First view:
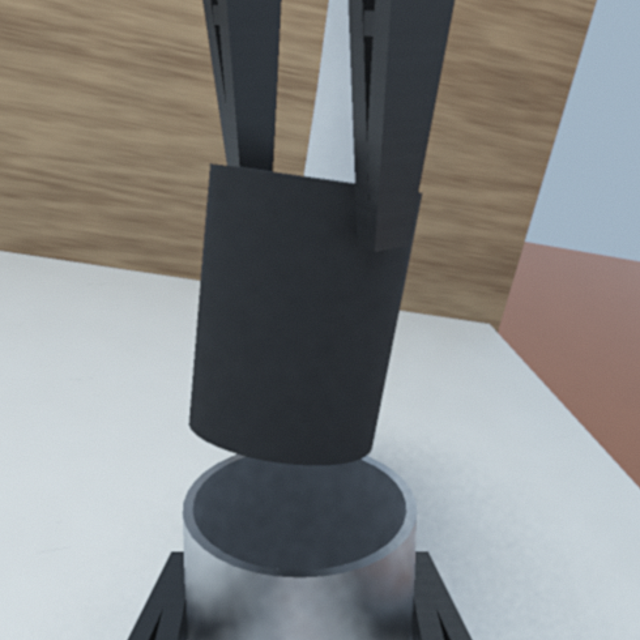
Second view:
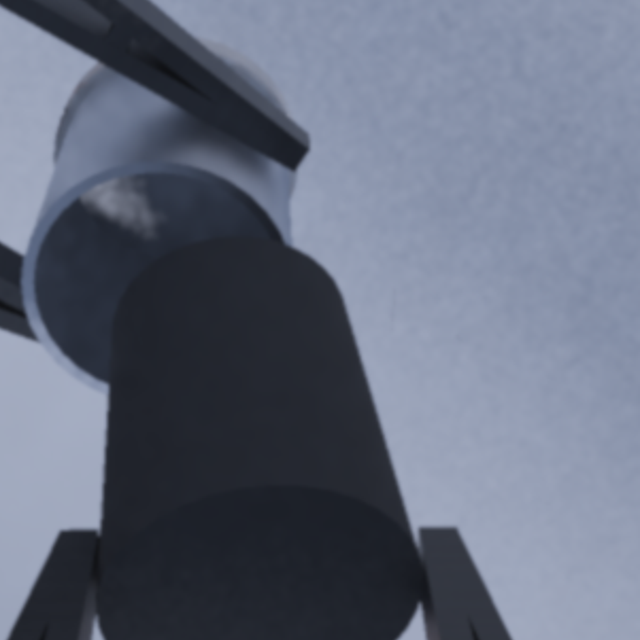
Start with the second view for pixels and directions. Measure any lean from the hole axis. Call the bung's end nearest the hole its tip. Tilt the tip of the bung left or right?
Right
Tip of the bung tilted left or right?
Left
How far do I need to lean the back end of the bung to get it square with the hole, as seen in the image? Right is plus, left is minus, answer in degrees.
-7°
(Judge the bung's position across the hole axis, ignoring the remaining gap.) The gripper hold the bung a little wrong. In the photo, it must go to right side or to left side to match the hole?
Left side
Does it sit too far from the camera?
Yes.
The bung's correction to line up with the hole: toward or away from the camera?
Toward
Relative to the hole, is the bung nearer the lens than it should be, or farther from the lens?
Farther
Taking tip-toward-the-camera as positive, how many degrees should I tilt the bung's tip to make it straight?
-12 degrees
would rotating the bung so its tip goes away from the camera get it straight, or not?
yes
